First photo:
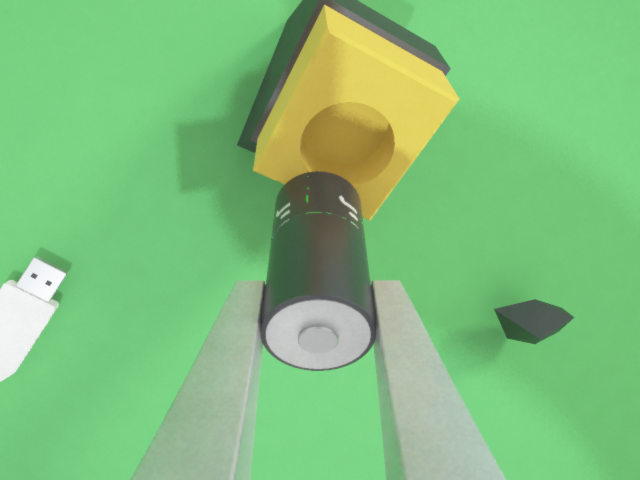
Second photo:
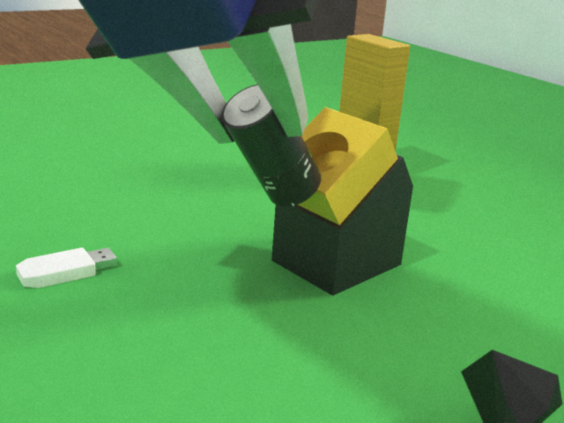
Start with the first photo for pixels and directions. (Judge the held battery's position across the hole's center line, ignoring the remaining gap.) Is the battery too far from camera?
Yes
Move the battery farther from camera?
No
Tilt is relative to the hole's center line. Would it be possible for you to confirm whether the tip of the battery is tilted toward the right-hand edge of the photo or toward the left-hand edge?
It is tilted toward the right-hand edge.
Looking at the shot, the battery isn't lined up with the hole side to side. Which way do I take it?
Right
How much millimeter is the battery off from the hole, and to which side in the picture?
10.1 mm to the left
